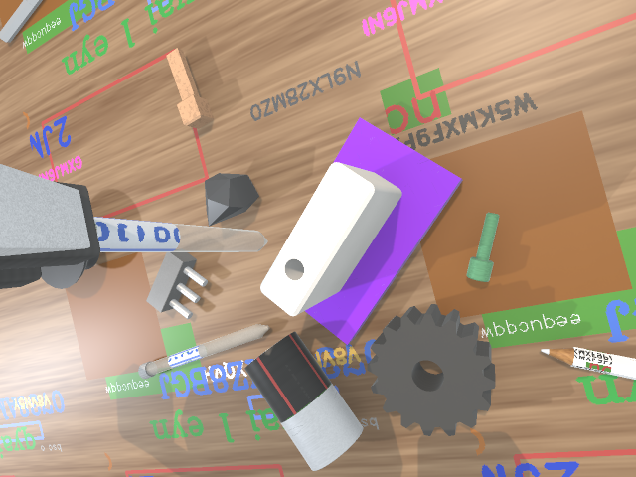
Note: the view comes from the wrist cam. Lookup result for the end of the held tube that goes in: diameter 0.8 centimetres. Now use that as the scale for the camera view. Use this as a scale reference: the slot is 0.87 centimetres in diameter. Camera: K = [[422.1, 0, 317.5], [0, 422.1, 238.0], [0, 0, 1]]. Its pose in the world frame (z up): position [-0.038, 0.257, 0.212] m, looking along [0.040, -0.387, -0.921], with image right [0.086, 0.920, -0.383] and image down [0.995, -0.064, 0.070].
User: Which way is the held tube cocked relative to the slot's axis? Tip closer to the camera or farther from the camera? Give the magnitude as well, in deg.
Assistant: 1° closer
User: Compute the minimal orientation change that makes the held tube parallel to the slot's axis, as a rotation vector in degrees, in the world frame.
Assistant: [-2, 6, 0]
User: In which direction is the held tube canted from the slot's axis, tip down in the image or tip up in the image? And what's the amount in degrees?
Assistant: 6° down
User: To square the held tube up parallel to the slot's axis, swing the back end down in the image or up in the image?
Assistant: down
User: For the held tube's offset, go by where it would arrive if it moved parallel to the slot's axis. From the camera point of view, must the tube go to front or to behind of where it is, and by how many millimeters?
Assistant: To front, 5.2 mm
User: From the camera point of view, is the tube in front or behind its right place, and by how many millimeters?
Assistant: Behind, 5.2 mm
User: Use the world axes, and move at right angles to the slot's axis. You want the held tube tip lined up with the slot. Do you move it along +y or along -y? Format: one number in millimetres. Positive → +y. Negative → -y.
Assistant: 7.2
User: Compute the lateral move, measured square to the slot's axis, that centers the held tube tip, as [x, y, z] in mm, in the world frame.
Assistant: [12.3, 7.2, 0.0]
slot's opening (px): (294, 269)
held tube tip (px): (265, 241)
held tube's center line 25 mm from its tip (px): (225, 240)
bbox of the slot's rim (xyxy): [284, 258, 304, 280]
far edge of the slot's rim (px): (284, 271)
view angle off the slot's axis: 27°
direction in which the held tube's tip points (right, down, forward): [0.41, 0.03, 0.91]
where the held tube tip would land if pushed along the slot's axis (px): (275, 240)
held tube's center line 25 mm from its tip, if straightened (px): (227, 247)
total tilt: 6°
